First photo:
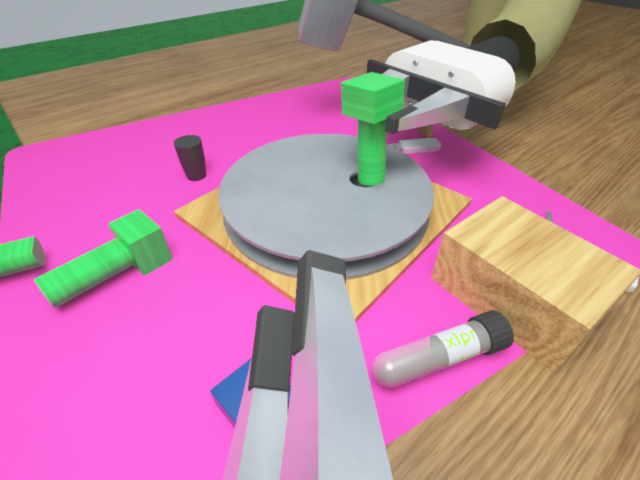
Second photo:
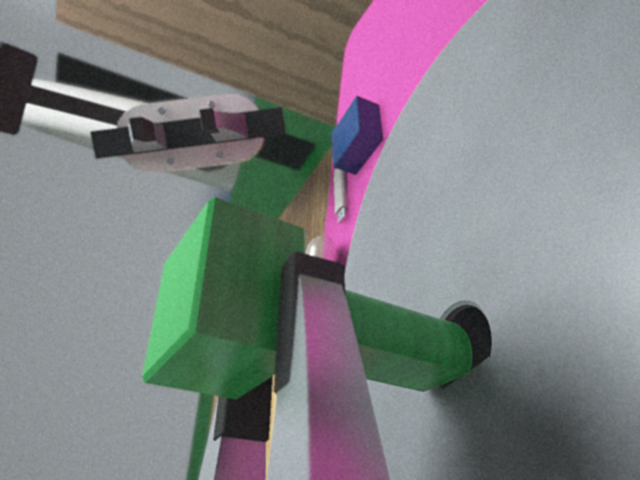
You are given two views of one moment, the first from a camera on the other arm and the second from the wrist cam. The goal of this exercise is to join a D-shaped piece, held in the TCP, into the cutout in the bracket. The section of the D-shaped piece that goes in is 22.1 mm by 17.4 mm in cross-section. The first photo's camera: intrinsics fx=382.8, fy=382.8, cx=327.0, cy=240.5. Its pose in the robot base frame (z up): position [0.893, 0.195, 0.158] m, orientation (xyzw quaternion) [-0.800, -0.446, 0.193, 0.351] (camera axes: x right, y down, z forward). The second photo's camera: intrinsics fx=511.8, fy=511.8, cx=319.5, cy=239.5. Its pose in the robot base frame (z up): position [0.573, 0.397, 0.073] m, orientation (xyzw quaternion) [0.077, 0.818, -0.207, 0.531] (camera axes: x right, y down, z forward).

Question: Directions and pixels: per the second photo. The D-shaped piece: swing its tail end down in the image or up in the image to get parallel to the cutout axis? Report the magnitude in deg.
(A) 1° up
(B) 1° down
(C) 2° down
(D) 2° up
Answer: C

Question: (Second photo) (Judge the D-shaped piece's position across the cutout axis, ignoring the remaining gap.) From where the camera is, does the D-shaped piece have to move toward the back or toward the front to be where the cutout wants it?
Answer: front

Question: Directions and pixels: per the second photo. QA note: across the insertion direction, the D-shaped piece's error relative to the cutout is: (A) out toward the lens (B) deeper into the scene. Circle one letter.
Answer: B

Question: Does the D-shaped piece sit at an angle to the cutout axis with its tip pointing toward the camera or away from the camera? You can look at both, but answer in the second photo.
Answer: Away

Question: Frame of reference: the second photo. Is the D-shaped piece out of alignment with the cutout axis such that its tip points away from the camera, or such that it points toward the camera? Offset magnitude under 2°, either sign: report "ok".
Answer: Away

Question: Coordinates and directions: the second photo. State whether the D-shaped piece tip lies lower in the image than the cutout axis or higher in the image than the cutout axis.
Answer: Lower

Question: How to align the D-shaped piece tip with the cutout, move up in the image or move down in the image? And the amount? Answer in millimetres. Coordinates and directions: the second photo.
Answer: Up, 4.7 mm

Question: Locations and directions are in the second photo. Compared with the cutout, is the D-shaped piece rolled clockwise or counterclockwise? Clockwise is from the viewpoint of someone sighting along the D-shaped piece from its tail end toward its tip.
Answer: Clockwise

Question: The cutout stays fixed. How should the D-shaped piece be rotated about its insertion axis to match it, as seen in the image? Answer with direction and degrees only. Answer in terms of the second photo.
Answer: counterclockwise 6 degrees
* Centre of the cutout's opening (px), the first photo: [364, 178]
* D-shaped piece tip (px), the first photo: [371, 178]
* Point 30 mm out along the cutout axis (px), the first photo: [366, 145]
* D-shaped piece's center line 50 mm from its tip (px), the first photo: [372, 118]
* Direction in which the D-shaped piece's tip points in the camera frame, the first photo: [0.06, 0.79, 0.61]
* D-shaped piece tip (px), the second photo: [442, 360]
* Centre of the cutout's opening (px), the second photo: [458, 346]
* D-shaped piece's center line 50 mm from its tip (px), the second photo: [284, 319]
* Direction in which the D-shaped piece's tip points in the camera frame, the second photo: [0.85, 0.30, 0.43]
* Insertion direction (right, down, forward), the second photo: [0.90, 0.26, 0.35]
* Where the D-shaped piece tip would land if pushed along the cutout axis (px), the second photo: [446, 361]
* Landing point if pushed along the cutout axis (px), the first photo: [371, 180]
